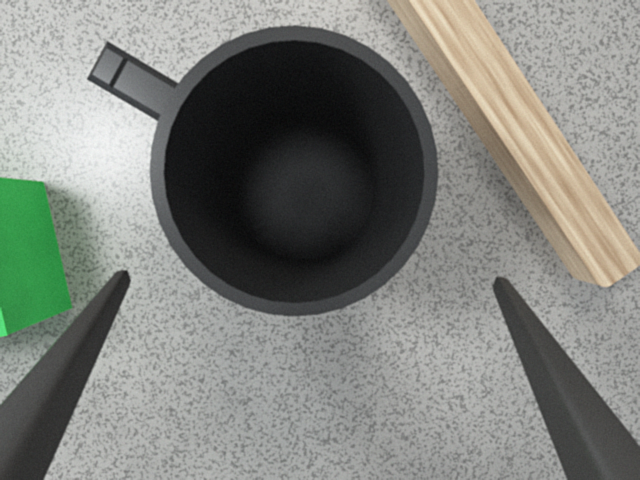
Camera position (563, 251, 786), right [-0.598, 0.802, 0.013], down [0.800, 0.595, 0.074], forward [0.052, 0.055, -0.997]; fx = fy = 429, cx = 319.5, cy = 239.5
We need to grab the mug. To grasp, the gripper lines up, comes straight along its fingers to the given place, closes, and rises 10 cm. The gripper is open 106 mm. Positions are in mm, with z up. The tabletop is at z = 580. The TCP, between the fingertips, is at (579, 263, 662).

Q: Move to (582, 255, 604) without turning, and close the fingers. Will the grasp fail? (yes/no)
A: yes

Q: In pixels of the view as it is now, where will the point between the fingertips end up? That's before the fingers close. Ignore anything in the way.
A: (295, 251)
